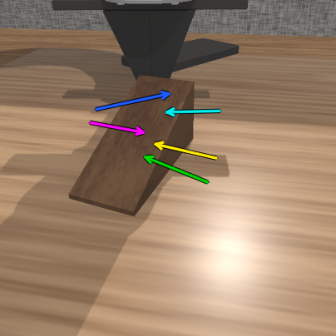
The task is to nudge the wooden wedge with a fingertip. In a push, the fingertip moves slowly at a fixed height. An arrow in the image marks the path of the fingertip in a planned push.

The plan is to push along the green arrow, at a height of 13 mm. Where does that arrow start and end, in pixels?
From (207, 182) to (145, 157)

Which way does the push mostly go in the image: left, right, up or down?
left

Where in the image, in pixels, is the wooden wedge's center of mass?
(147, 135)

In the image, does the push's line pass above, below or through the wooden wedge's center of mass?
Below it

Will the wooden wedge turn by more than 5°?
Yes.
